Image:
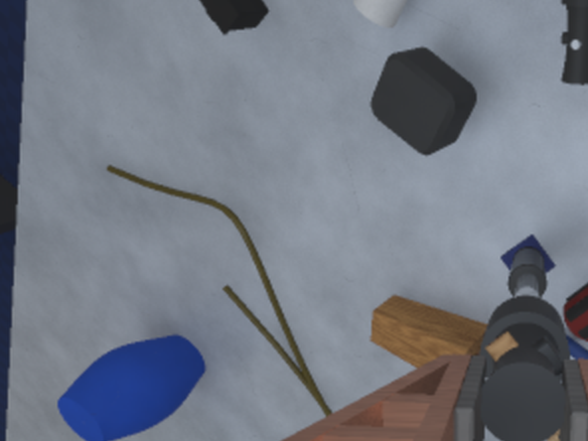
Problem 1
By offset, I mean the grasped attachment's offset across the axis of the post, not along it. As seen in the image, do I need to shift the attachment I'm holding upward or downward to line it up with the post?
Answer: downward
